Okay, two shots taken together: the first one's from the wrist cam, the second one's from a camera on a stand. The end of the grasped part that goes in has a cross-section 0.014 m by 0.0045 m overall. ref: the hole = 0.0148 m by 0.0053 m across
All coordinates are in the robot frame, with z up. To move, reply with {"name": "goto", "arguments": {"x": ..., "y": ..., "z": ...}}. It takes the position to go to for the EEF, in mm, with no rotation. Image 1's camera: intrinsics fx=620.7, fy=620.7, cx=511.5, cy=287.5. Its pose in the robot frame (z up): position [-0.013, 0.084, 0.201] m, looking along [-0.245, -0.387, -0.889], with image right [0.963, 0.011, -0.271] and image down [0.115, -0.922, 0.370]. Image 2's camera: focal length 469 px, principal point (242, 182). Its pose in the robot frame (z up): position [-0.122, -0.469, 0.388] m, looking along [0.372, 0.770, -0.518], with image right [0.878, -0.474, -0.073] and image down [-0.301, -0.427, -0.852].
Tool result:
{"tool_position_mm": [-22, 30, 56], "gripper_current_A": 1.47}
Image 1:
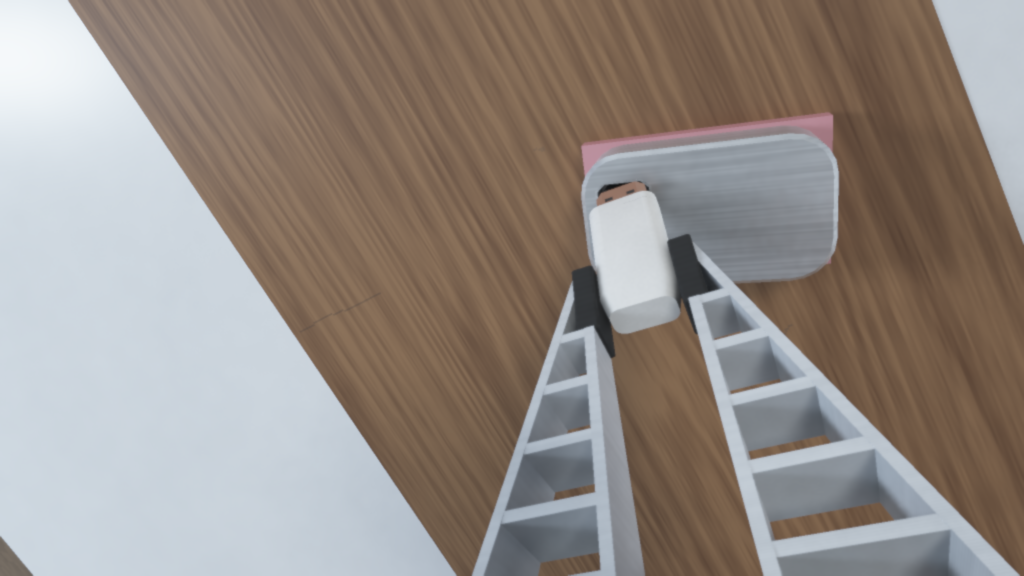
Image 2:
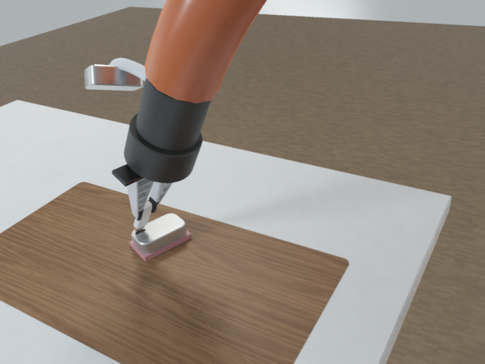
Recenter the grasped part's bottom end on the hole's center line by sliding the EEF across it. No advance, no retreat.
{"name": "goto", "arguments": {"x": -22, "y": 29, "z": 56}}
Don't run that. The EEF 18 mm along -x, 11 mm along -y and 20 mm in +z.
{"name": "goto", "arguments": {"x": -40, "y": 19, "z": 76}}
